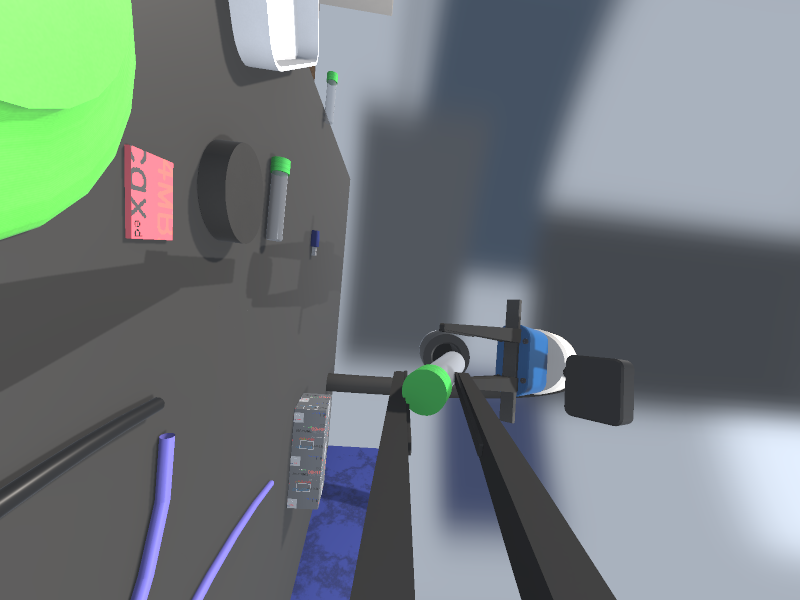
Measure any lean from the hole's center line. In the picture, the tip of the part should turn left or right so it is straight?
left
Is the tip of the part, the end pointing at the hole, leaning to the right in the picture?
Yes
